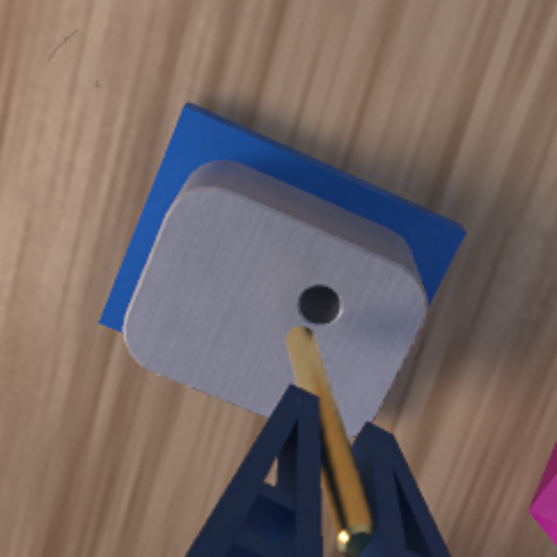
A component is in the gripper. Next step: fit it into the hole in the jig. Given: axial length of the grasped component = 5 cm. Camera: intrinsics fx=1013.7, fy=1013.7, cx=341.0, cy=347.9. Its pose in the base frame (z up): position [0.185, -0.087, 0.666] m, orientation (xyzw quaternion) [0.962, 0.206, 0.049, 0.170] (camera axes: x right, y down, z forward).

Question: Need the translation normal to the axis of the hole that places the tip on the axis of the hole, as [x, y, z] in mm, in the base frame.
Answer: [1.5, 4.0, 0.0]
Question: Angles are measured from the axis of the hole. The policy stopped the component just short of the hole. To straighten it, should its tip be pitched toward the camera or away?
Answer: Its tip should be pitched away from the camera.
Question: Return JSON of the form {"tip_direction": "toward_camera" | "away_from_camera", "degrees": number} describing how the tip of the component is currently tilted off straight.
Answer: {"tip_direction": "toward_camera", "degrees": 5.3}
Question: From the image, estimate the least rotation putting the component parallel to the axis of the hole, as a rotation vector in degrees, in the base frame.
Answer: [-2, -9, 0]
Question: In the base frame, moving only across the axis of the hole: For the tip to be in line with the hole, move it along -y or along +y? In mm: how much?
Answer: 4 mm +y
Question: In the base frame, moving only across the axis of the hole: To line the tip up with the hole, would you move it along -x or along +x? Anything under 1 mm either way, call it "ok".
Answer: +x
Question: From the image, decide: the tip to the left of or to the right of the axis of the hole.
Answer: left
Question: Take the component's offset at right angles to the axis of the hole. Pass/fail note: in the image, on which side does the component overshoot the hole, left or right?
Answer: Left
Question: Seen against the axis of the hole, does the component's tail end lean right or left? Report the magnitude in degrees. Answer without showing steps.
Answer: 7.9 deg right
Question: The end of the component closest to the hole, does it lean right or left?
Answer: It leans left.
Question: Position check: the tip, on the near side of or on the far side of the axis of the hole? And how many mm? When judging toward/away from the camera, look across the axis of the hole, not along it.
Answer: 3 mm to the far side
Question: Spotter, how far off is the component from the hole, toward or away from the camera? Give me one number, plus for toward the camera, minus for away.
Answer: -3 mm
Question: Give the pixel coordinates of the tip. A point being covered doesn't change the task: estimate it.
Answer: (299, 338)
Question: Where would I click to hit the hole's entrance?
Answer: (320, 306)
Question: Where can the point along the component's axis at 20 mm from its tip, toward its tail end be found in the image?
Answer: (319, 403)
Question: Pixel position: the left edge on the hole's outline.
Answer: (299, 305)
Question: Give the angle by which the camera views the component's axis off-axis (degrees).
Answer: 26.0
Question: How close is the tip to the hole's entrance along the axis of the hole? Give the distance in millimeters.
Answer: 6 mm
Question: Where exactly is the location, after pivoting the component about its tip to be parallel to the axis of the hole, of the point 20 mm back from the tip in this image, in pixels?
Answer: (297, 391)
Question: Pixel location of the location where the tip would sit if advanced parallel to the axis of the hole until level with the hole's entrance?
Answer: (300, 325)
